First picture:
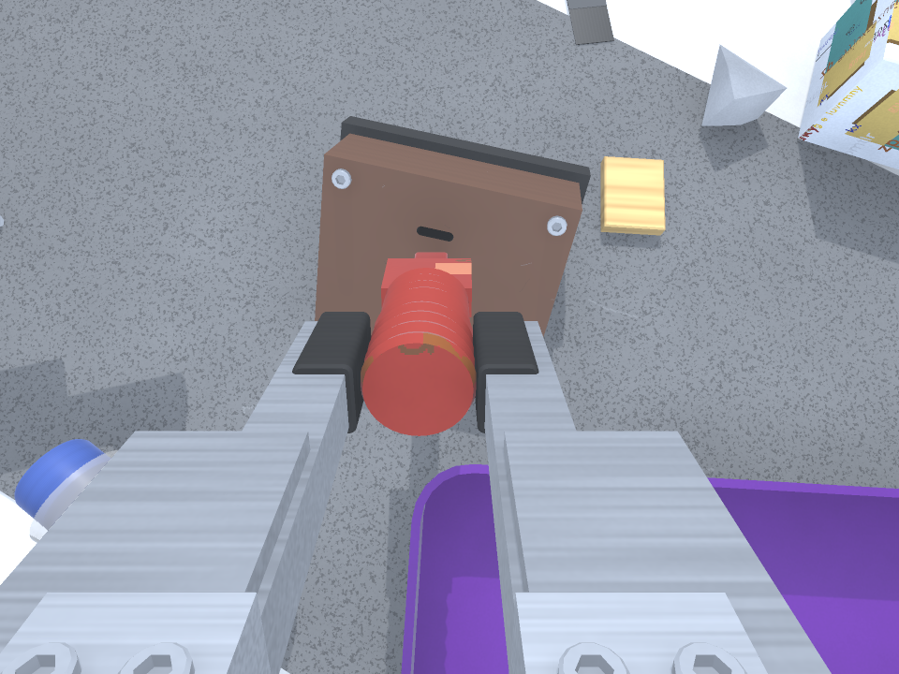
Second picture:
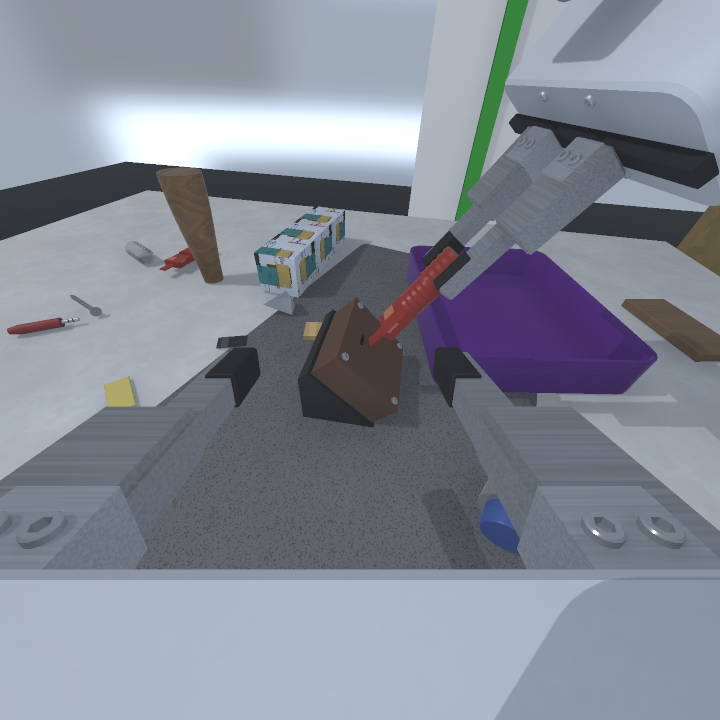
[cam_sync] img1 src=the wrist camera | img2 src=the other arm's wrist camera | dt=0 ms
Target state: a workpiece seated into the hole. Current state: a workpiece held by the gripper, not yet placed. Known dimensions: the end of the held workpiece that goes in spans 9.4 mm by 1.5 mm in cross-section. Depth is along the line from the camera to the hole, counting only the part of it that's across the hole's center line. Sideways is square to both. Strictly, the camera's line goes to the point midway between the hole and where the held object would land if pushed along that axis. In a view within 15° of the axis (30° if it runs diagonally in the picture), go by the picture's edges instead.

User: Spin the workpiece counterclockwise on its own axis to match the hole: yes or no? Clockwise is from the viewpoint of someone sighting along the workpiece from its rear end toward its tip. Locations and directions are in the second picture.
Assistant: no
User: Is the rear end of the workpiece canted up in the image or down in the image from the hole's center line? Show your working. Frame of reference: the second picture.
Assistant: Tip at (370, 342)
50 mm back along its center line: (421, 293)
If it were straight, that would be at (429, 306)
The difference has a component of 15.5 px up in the image
At about 1.6 px/mm, that's 15.5 / 1.6 = 9.7 mm
Its rear end leans asin(9.7 / 50) = 11° that way, so its tip points down in the image
So: up
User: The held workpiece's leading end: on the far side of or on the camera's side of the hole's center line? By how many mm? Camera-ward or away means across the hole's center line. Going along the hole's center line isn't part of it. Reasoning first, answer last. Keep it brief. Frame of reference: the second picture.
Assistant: The second picture: tip at (370, 342), hole at (362, 340)
The first picture: tip at (431, 254), hole at (435, 233)
Let g be the gap along the axis, d the offset away from the second picture's camera, and s the offset downward in the second picture
s ≈ 4.6 mm
In the second picture it looks 3.7 mm out along the axis: 0.86 g + 0.51 d - 0.01 s = 3.7
In the first picture it looks 1.5 mm across the axis (right is positive): 0.97 d - 0.24 s = 1.5
Solving: g = 2.8 mm, d = 2.7 mm
So: 2.7 mm to the far side
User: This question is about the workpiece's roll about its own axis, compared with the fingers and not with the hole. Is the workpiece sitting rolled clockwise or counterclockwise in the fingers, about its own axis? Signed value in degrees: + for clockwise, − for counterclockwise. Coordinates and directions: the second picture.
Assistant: 0
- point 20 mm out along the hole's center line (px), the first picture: (422, 263)
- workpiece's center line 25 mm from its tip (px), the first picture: (428, 283)
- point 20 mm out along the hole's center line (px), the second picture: (383, 326)
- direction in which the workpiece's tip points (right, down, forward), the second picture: [-0.63, 0.59, 0.51]
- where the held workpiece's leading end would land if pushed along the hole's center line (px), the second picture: (367, 344)
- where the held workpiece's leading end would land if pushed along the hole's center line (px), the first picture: (433, 250)
